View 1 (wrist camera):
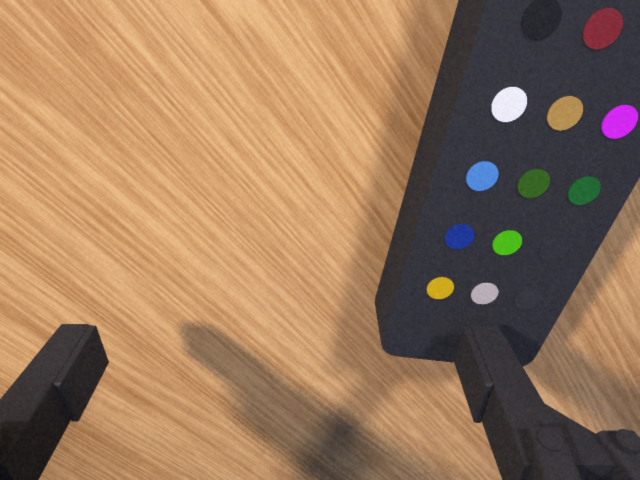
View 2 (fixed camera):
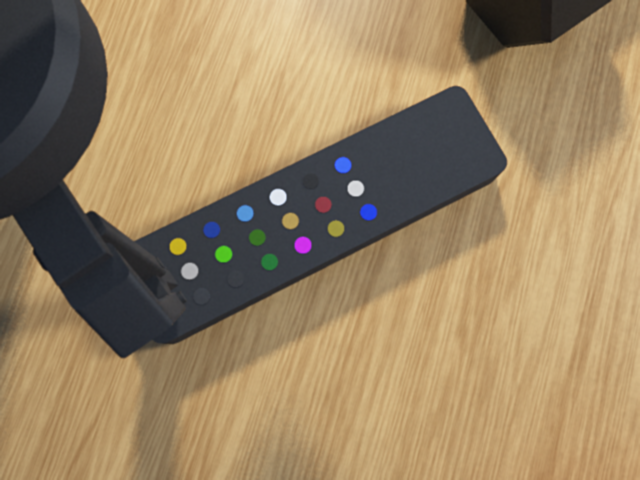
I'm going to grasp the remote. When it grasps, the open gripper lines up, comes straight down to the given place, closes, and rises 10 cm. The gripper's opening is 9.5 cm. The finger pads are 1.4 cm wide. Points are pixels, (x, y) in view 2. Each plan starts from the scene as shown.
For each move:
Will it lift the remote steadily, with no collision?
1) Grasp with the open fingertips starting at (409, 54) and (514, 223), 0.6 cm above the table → Yes.
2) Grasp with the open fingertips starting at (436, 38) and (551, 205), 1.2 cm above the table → No.
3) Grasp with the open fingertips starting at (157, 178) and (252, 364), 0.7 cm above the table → Yes.
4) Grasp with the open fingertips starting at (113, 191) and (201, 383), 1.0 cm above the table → Yes.
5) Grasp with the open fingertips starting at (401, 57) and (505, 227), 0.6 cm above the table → Yes.
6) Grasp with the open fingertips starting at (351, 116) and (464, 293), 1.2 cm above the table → Yes.
